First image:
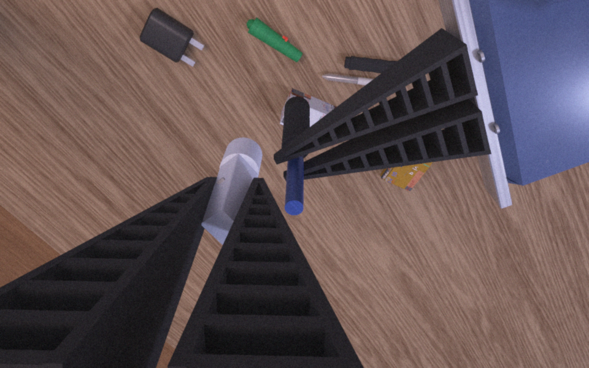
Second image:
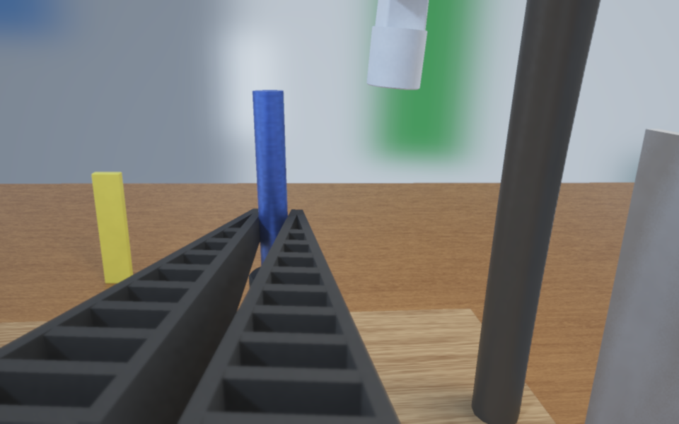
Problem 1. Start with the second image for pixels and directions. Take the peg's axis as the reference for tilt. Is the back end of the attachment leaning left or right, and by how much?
Right, 5°

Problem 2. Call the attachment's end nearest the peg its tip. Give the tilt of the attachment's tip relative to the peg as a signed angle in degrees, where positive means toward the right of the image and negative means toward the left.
-5°

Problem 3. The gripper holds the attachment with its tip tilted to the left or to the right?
The tip is tilted to the left.

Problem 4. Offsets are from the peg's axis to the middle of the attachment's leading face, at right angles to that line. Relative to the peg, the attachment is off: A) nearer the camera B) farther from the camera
B

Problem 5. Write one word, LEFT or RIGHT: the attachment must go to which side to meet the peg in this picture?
LEFT

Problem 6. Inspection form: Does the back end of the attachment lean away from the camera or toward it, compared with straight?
The back end leans 2° toward the camera.
